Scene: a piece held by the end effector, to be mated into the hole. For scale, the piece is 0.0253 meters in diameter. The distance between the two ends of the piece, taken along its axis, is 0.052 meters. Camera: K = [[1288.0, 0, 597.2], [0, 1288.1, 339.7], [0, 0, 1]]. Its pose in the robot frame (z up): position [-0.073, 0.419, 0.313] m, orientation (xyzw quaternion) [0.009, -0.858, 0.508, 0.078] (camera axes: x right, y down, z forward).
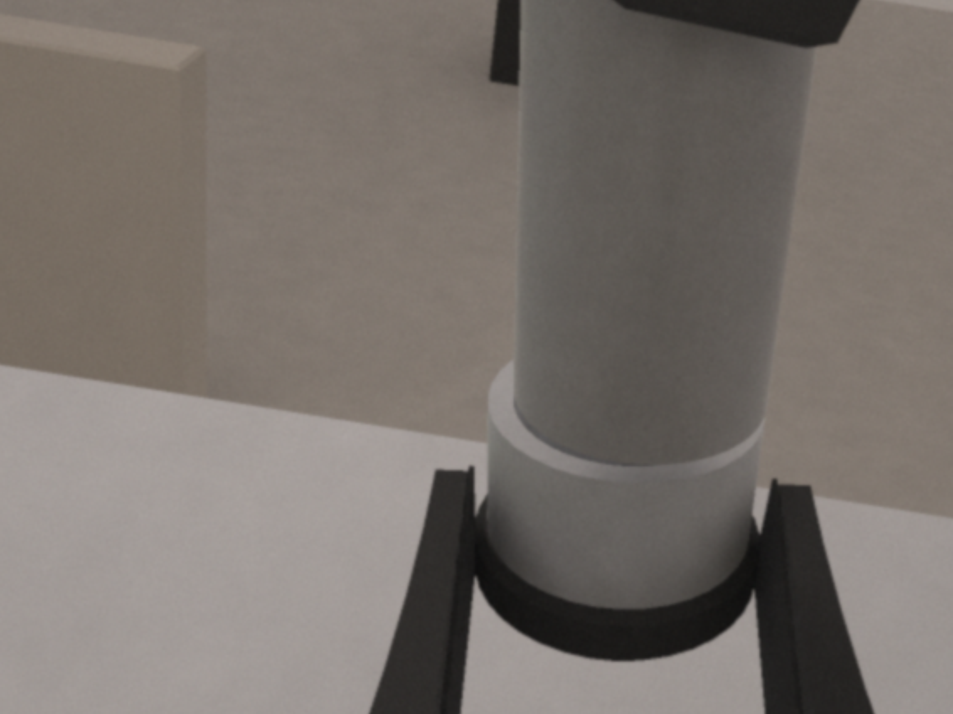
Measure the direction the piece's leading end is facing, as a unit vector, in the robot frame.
[-0.09, -0.03, -1.00]
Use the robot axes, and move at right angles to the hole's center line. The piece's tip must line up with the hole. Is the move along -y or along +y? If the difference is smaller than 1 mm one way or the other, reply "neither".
-y
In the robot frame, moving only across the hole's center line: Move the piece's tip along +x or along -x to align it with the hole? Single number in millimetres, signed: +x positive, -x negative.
-1
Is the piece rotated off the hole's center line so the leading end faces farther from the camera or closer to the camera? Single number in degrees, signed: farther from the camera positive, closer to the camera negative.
1
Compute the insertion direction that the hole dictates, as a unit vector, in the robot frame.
[-0.09, -0.01, -1.00]
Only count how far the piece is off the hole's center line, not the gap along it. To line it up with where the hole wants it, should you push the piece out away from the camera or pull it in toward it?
Push out
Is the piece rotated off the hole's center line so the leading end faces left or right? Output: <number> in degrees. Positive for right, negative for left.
0
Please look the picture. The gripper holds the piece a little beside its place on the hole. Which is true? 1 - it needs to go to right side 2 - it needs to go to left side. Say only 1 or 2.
2
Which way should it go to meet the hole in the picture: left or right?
Left
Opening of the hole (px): [626, 401]
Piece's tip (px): [640, 390]
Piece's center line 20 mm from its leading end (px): [654, 206]
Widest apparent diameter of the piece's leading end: 254 px
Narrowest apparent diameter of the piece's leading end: 136 px
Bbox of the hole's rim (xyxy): [513, 345, 739, 466]
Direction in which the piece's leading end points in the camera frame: [-0.05, 0.86, 0.51]
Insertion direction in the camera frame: [-0.05, 0.87, 0.49]
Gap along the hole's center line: 11 mm
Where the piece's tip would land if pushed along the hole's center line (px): [633, 479]
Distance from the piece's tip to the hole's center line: 15 mm
